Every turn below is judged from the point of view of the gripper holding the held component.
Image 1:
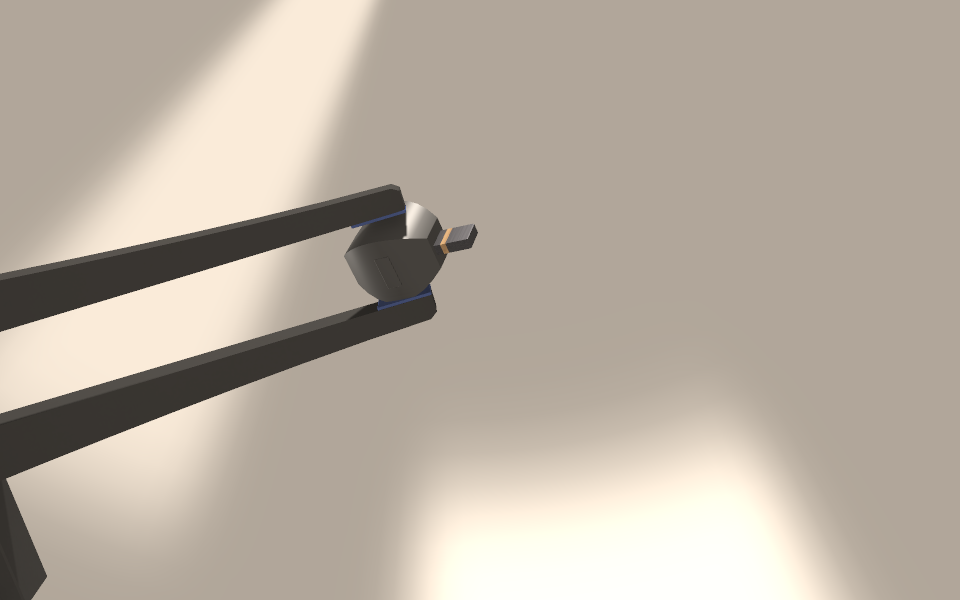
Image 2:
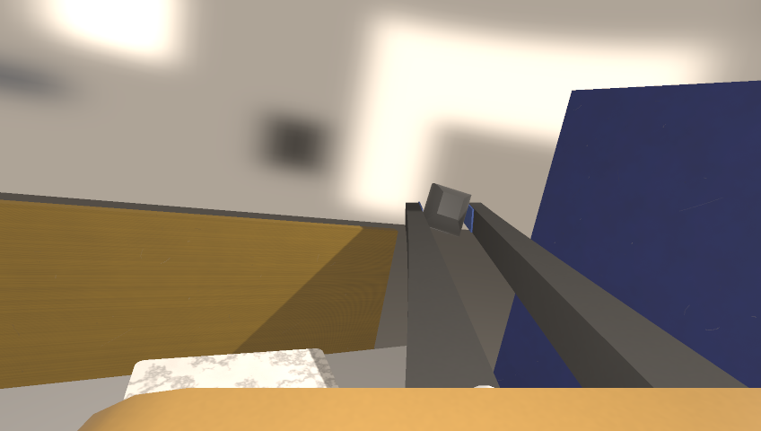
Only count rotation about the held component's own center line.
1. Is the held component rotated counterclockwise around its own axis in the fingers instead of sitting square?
No

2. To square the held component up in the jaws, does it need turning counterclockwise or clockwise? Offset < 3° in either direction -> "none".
Counterclockwise
